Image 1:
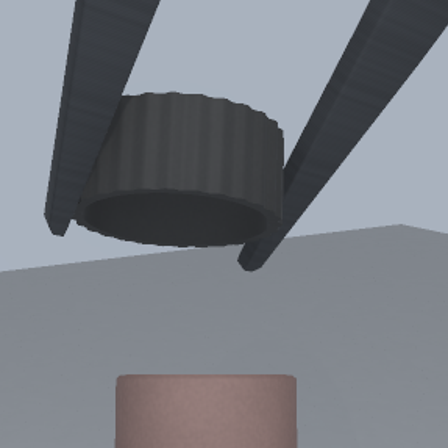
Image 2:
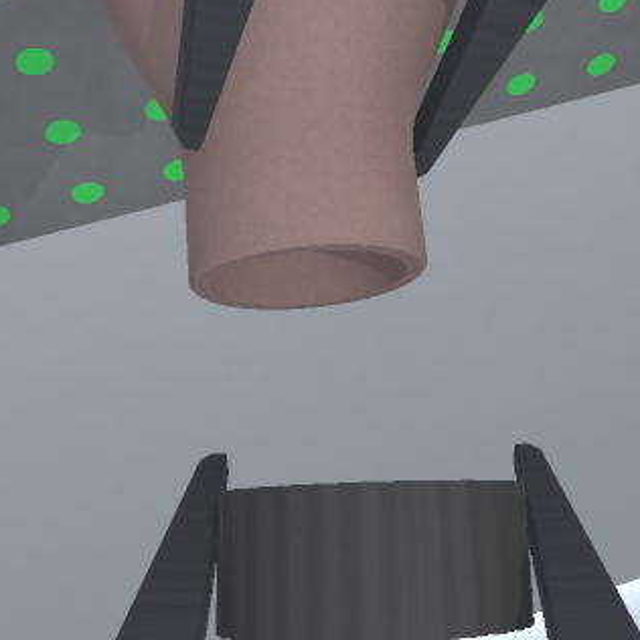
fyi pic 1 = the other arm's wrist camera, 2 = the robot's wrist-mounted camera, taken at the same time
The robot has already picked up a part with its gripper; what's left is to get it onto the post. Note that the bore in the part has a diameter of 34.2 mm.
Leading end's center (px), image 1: (175, 221)
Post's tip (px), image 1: (206, 375)
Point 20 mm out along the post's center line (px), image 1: (206, 265)
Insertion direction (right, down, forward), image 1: [0.00, 0.99, -0.14]
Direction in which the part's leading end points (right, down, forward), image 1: [-0.04, 0.98, -0.21]
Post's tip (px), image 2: (309, 280)
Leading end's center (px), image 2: (371, 488)
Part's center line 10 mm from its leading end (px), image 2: (373, 570)
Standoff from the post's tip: 27.8 mm
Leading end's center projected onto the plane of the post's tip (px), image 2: (349, 279)
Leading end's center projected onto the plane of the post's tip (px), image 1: (175, 375)
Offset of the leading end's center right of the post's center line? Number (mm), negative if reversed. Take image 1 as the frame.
-5.6
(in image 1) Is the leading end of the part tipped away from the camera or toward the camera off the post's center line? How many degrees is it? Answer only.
4.4° toward
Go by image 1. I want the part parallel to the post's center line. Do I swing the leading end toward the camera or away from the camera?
Away
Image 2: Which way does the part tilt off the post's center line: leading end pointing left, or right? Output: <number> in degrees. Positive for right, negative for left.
4.5
